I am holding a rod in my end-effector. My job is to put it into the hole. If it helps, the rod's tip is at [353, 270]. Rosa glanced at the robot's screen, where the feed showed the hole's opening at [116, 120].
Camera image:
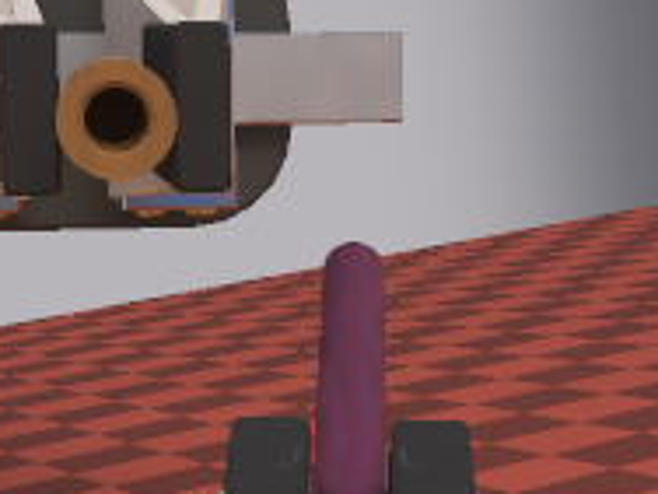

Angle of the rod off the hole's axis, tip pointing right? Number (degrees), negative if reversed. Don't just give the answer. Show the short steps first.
Tip at [353, 270]
30 mm back along its center line: [350, 408]
If it were straight, that would be at [400, 312]
The difference has a component of 47.6 px left
At about 12.43 px/mm, that's 47.6 / 12.43 = 3.8 mm
Its back end leans asin(3.8 / 30) = 7° that way, so its tip points right
Answer: 7

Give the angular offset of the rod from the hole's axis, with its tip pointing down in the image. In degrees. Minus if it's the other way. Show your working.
Tip at [353, 270]
30 mm back along its center line: [350, 408]
If it were straight, that would be at [400, 312]
The difference has a component of 97.2 px down in the image
At about 12.41 px/mm, that's 97.2 / 12.41 = 7.8 mm
Its back end leans asin(7.8 / 30) = 15° that way, so its tip points up in the image
Answer: -15

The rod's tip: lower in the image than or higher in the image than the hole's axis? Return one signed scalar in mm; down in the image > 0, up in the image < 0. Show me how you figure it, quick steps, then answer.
Tip at [353, 270], hole at [116, 120]
Gap along the axis ≈ 0.9 mm
Pushed straight in, it lands at [352, 269]
Its miss has a component of 151.3 px down in the image
Scale that way ≈ 10.8 px/mm
Offset = 151.3 / 10.8 = 14.0 mm
Answer: 14.0
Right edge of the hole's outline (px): [148, 119]
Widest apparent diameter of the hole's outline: 65 px
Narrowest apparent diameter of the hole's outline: 64 px
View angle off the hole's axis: 2 degrees
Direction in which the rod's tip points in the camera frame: [0.01, -0.40, 0.92]
